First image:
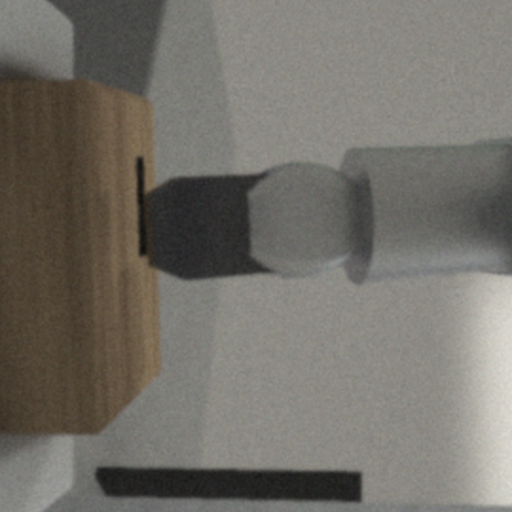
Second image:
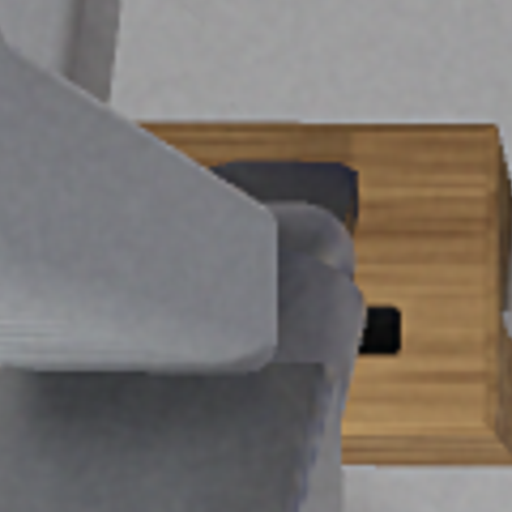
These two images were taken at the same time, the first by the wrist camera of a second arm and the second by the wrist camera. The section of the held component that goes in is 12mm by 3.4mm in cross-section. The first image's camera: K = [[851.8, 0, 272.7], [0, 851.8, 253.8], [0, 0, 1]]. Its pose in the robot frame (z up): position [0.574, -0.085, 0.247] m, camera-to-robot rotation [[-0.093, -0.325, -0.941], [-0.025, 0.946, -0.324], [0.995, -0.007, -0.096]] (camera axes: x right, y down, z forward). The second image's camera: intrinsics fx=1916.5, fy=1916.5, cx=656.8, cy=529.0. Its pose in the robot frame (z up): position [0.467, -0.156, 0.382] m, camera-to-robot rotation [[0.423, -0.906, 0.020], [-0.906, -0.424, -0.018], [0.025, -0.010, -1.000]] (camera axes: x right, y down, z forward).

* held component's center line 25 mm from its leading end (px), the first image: (338, 218)

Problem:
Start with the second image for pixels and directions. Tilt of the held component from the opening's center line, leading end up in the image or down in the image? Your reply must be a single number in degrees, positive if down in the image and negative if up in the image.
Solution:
-31.4

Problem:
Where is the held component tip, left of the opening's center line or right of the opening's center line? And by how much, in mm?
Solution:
2 mm left

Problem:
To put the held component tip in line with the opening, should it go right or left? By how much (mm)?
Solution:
2 mm right
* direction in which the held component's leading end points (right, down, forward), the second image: [-0.04, -0.50, 0.86]
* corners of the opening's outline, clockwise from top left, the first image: (135, 156), (144, 156), (147, 255), (138, 258)
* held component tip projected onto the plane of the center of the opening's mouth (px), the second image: (298, 184)
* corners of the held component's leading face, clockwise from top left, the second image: (238, 159), (340, 162), (342, 189), (240, 186)
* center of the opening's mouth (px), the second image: (323, 331)
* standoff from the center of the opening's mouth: 4 mm
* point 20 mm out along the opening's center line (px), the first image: (295, 205)

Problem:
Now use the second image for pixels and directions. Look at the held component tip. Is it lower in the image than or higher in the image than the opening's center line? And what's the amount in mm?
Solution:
12 mm higher

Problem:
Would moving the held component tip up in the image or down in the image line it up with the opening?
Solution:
down
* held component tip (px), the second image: (290, 174)
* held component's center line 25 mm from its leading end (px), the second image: (245, 293)
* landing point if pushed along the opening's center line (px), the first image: (114, 230)
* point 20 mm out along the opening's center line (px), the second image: (282, 297)

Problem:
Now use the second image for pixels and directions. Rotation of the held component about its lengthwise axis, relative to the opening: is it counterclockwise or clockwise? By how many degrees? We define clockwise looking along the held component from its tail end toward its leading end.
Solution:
1.4 degrees clockwise
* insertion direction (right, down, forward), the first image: [-0.99, 0.01, 0.11]
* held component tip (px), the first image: (148, 230)
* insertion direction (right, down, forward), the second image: [-0.02, 0.02, 1.00]
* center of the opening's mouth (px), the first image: (141, 206)

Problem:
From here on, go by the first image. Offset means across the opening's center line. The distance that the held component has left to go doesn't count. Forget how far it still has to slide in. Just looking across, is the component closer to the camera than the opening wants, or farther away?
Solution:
closer

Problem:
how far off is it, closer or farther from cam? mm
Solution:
closer, 12 mm
